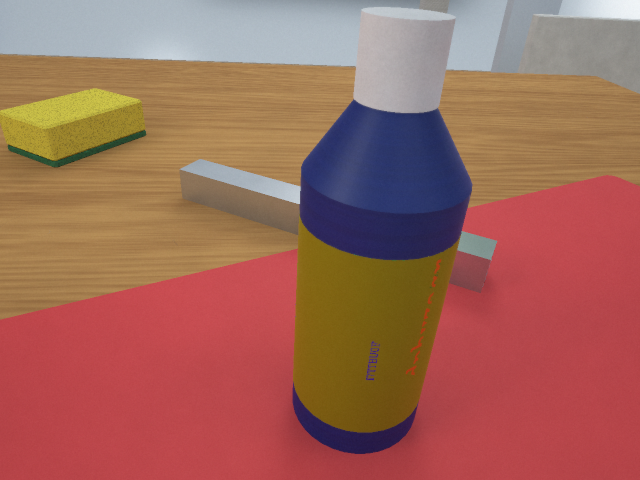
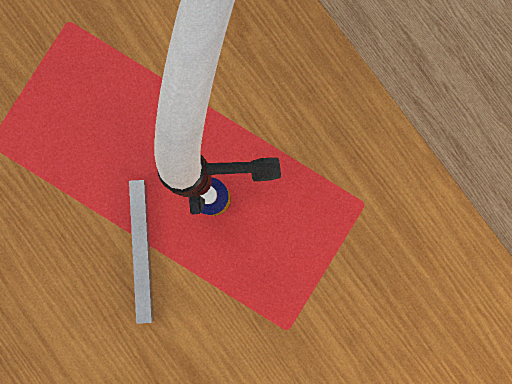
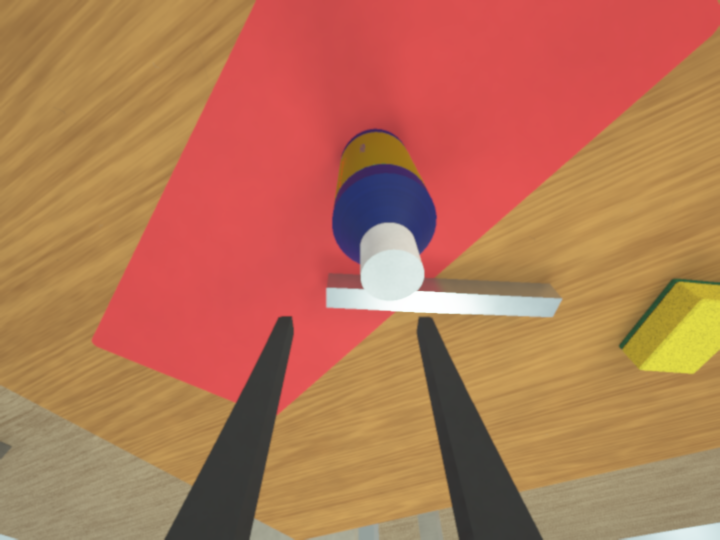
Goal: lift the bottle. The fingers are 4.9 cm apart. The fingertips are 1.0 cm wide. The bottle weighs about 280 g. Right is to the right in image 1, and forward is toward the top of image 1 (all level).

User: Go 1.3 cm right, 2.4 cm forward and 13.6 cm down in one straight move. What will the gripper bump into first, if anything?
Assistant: The bottle
